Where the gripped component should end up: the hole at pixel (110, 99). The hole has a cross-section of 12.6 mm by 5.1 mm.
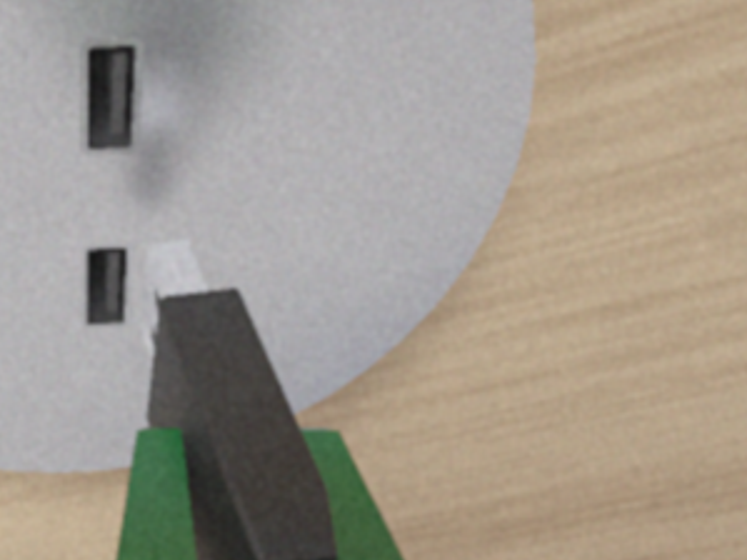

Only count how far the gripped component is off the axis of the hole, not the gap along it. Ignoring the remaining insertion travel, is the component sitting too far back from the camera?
Yes.

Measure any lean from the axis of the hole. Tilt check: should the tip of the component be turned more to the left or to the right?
right

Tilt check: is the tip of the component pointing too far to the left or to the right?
left

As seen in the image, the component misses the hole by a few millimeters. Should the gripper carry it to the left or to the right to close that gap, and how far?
To the left, 3.8 mm

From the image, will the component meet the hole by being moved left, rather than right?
Yes

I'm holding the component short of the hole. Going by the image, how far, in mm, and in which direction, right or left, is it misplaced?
3.8 mm, right
